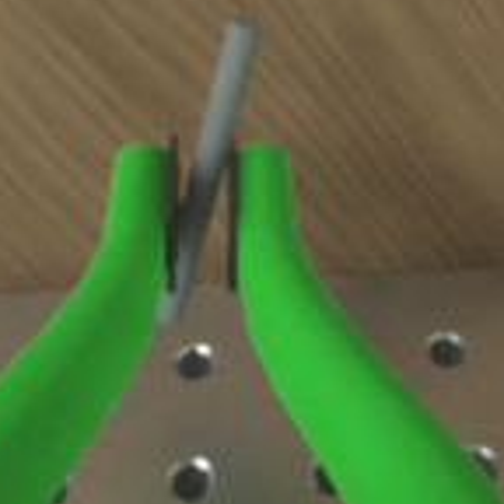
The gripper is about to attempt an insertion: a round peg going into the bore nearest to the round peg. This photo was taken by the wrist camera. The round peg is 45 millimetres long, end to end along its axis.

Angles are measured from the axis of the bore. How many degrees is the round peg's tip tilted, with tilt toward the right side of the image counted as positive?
-17.7°

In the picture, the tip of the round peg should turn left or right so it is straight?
right

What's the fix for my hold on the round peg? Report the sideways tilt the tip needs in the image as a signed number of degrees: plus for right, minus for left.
17.7°

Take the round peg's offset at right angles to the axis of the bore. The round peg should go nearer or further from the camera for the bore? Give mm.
Further, 2.3 mm.

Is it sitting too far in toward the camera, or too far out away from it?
Too far in toward the camera

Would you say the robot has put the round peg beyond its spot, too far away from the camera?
No

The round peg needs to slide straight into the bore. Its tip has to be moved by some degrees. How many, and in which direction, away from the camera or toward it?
5.2 degrees, away from the camera.

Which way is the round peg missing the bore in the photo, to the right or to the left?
It's missing it to the left.
